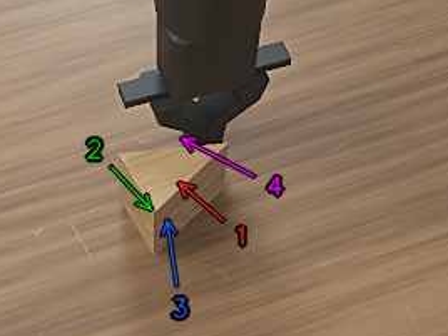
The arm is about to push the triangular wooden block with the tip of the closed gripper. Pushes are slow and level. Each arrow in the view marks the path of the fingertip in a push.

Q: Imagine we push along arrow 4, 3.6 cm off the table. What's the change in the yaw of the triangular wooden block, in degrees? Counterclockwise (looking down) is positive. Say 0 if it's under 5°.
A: 58
